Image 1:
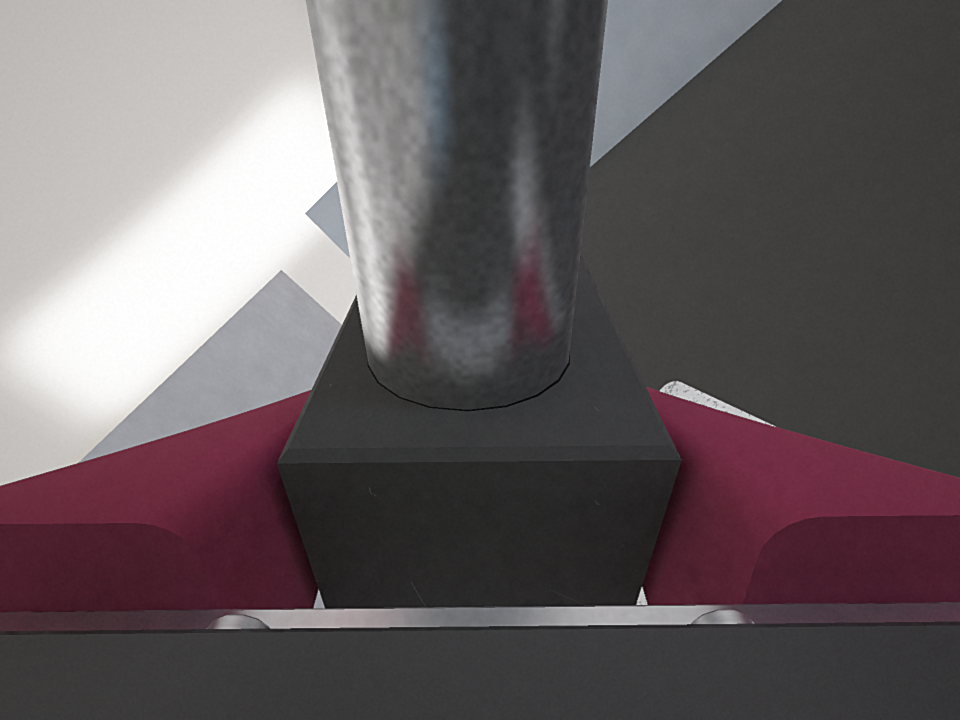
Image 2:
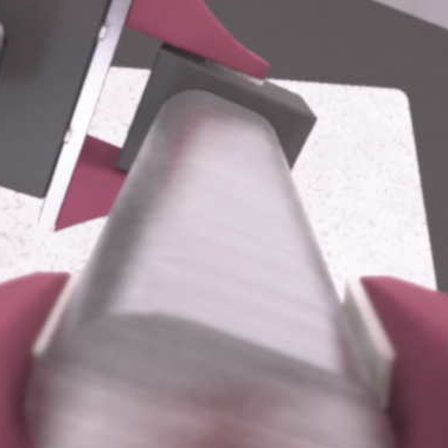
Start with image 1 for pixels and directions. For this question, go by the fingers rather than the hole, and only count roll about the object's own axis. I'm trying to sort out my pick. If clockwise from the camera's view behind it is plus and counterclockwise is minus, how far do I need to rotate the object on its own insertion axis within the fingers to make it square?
-23°
